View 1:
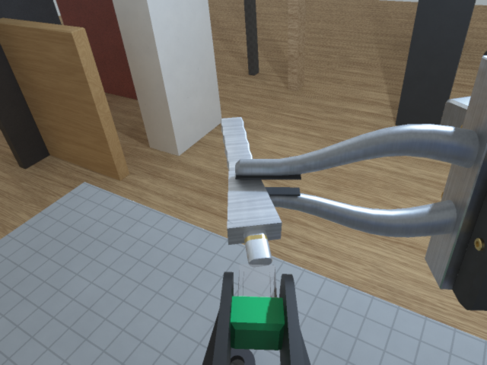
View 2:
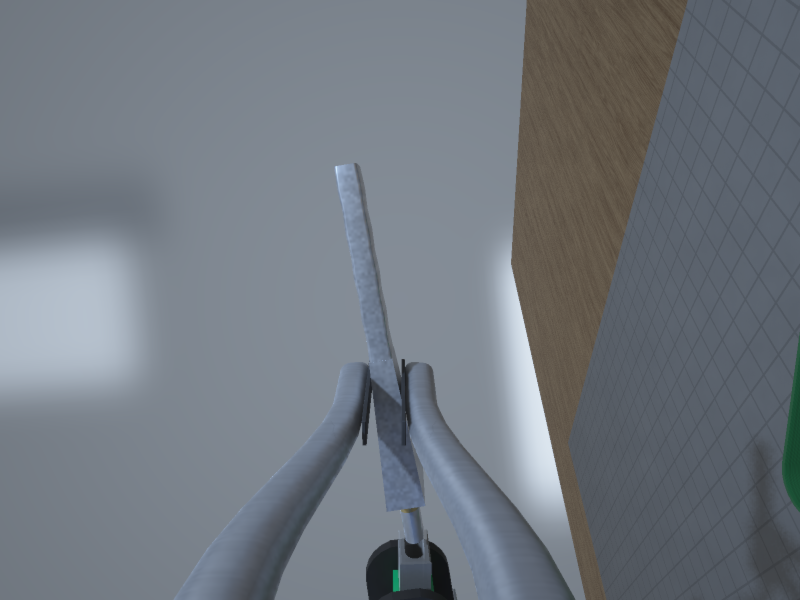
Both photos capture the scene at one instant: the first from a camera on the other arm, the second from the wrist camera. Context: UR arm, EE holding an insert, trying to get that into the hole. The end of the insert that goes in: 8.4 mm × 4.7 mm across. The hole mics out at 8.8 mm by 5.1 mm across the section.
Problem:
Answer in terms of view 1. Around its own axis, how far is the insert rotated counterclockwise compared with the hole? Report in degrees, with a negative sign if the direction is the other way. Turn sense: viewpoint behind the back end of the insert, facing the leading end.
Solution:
-2.6

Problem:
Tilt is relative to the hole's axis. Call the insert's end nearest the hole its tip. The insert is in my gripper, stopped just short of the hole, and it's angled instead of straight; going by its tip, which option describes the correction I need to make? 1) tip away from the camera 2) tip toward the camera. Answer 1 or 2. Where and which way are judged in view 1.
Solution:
2

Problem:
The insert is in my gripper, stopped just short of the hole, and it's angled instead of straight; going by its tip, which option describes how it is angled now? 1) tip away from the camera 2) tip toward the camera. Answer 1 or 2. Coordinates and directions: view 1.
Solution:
1

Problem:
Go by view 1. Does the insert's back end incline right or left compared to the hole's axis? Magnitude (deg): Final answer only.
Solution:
9.0° left

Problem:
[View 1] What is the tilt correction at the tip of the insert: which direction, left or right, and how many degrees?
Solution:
Left, 9.0°

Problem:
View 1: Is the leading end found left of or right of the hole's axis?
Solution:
Right

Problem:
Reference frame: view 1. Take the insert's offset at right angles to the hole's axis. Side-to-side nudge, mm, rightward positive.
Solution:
-1.3 mm

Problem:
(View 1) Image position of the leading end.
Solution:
(260, 262)

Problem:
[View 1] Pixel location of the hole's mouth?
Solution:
(256, 272)

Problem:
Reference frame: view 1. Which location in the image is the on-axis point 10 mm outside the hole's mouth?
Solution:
(256, 252)

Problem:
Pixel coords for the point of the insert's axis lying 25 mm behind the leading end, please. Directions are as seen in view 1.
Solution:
(250, 211)

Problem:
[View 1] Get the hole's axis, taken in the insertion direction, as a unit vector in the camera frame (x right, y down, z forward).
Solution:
[-0.03, 0.51, -0.86]

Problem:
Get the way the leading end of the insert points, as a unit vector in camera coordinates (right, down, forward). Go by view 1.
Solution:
[0.13, 0.64, -0.75]

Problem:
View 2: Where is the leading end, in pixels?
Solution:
(414, 533)

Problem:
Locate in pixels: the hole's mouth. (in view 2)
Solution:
(414, 545)

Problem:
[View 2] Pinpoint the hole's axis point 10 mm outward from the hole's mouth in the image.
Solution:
(414, 513)

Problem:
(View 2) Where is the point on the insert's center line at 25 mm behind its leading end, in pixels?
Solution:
(398, 442)

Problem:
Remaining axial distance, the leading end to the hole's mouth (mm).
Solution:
4.9 mm

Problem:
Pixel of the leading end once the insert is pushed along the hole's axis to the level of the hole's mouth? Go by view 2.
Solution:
(414, 549)

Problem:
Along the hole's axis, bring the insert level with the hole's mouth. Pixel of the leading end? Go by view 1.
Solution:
(260, 272)
